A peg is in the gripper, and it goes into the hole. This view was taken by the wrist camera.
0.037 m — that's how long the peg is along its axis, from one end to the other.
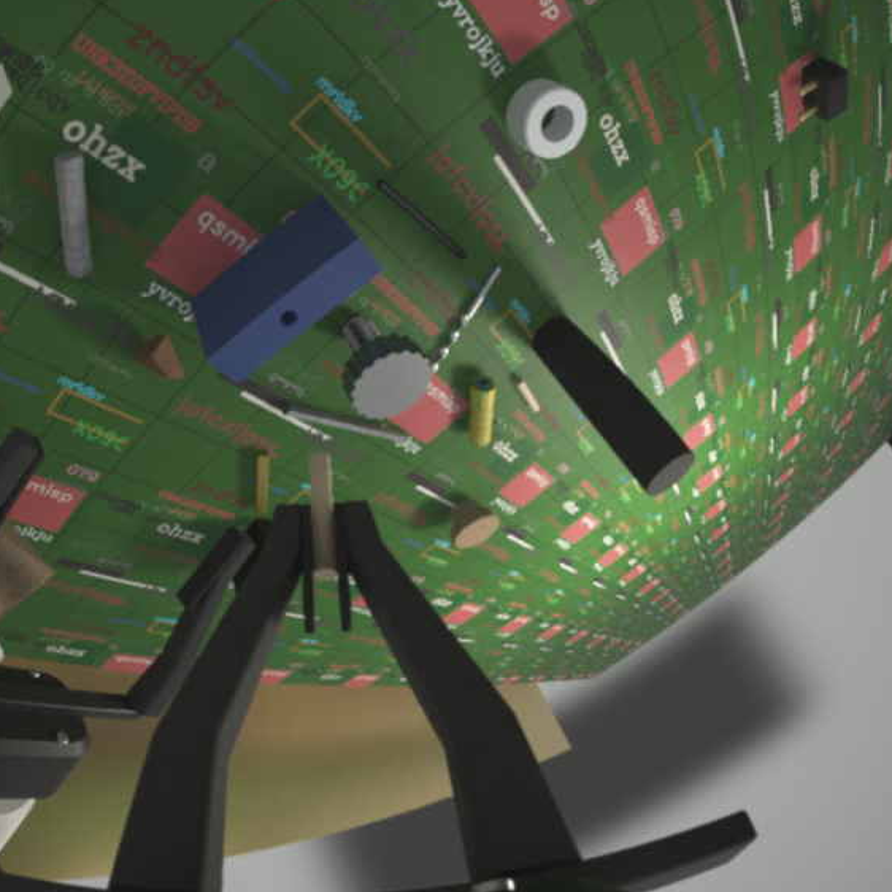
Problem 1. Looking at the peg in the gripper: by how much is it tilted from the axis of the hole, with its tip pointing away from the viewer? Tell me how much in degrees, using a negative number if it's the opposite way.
7
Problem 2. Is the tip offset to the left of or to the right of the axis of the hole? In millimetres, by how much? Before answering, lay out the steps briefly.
Tip at (319, 458), hole at (288, 318)
Gap along the axis ≈ 66.8 mm
Pushed straight in, it lands at (260, 323)
Its miss has a component of 27.8 px to the left
Scale that way ≈ 2.81 px/mm
Offset = 27.8 / 2.81 = 9.9 mm
Answer: Left, 9.9 mm
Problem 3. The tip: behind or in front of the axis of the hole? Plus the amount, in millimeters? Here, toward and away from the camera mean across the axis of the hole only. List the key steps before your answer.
Tip at (319, 458), hole at (288, 318)
Gap along the axis ≈ 66.8 mm
Pushed straight in, it lands at (260, 323)
Its miss has a component of 7.8 px toward the viewer
Scale that way ≈ 2.19 px/mm
Offset = 7.8 / 2.19 = 3.6 mm
Answer: In front, 3.6 mm
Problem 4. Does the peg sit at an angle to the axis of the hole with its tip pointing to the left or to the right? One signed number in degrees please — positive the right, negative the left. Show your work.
Tip at (319, 458)
30 mm back along its center line: (323, 549)
If it were straight, that would be at (358, 545)
The difference has a component of 32.6 px to the left
At about 4.04 px/mm, that's 32.6 / 4.04 = 8.1 mm
Its back end leans asin(8.1 / 30) = 16° that way, so its tip points to the right
Answer: 16
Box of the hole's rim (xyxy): [280, 311, 296, 325]
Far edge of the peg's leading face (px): (322, 464)
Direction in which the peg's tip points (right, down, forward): [-0.08, -0.76, 0.65]
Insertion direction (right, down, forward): [-0.36, -0.73, 0.57]
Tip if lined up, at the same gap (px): (355, 450)
